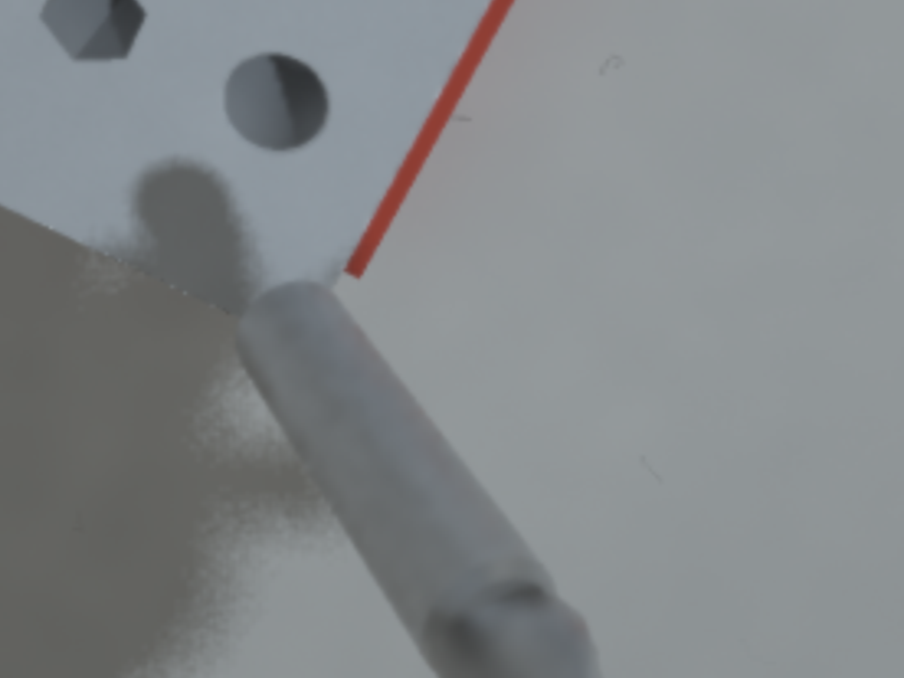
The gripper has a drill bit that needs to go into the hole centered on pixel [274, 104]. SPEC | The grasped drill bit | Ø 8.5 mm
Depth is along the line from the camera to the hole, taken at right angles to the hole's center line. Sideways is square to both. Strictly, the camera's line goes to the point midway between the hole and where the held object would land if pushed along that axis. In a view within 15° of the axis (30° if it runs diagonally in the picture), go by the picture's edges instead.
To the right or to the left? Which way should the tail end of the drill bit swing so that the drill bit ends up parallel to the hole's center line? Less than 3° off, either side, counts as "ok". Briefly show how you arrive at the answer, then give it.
Leading end at (286, 326)
30 mm back along its center line: (455, 570)
If it were straight, that would be at (198, 596)
The difference has a component of 233.6 px to the right
At about 17.09 px/mm, that's 233.6 / 17.09 = 13.7 mm
Its tail end leans asin(13.7 / 30) = 27° that way, so its leading end points to the left
Answer: Left
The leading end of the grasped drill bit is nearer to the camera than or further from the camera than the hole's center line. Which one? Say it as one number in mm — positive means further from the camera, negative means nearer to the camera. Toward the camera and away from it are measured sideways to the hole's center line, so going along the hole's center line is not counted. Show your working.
Leading end at (286, 326), hole at (274, 104)
Gap along the axis ≈ 33.3 mm
Pushed straight in, it lands at (347, 140)
Its miss has a component of 8.3 px further from the camera
Scale that way ≈ 9.77 px/mm
Offset = 8.3 / 9.77 = 0.8 mm
Answer: 0.8
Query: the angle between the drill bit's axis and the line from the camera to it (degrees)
36
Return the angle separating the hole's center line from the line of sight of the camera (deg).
25
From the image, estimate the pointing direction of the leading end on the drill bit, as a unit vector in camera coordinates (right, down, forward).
[-0.41, -0.34, 0.84]
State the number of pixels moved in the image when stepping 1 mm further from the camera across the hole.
9.8
